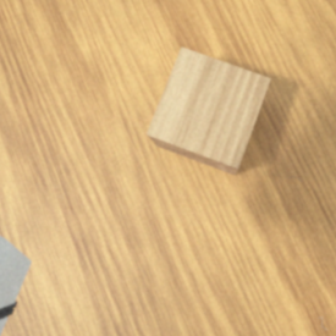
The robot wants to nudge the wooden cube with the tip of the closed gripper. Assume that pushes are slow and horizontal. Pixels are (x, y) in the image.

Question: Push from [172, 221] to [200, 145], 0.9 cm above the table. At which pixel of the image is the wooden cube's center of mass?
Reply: [209, 115]

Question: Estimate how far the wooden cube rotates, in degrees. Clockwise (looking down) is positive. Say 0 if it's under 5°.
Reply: 0
